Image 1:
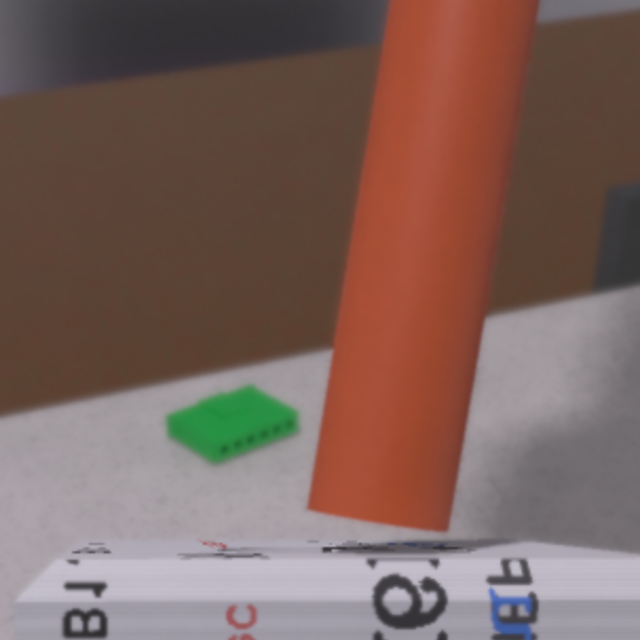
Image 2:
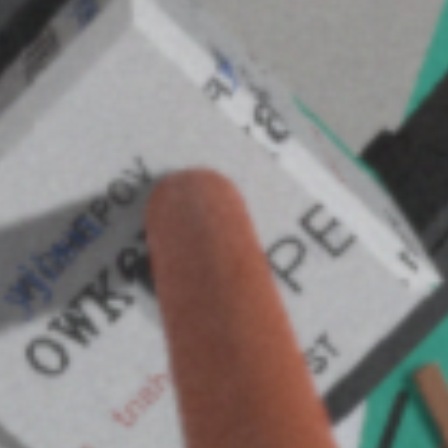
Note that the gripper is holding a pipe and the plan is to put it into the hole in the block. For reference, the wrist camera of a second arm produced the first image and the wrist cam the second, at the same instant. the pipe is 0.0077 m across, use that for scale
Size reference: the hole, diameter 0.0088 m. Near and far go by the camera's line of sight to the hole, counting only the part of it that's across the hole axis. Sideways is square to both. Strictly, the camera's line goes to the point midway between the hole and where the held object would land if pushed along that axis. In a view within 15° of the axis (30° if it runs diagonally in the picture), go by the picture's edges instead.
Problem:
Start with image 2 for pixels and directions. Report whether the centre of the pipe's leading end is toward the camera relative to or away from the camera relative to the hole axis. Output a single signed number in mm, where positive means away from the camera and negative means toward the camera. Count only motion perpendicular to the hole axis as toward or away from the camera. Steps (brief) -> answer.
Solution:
Image 2: tip at (195, 218), hole at (190, 283)
Image 1: tip at (376, 520), hole at (295, 549)
Let g be the gap along the axis, d the offset away from image 2's camera, and s the offset to the right in image 2
s ≈ 2.0 mm
In image 2 it looks -4.3 mm out along the axis: 0.36 g + 0.93 d - 0.01 s = -4.3
In image 1 it looks 1.6 mm out along the axis: 1.0 g + 0.01 d - 0.04 s = 1.6
Solving: g = 1.7 mm, d = -5.3 mm
Answer: -5.3
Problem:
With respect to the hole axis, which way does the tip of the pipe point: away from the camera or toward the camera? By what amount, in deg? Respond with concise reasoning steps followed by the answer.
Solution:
If it were straight, the pipe would be seen about 20° from end-on
It's seen about 11° from end-on
Its back end leans 20 - 11 = 9° toward the camera, so its tip points away from the camera
Answer: away, 9 degrees
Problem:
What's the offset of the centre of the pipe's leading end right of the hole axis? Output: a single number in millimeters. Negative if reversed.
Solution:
+2.0
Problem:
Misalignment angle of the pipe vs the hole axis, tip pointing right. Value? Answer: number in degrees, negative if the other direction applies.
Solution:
+1
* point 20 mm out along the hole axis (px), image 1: (295, 195)
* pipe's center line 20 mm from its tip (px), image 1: (440, 146)
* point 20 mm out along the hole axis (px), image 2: (227, 383)
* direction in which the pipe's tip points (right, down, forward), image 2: [0.01, -0.28, 0.96]
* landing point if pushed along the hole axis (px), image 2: (192, 211)
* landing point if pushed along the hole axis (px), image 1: (376, 552)
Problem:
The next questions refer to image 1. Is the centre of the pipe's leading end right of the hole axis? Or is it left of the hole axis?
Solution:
right
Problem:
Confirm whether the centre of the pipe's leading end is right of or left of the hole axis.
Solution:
right
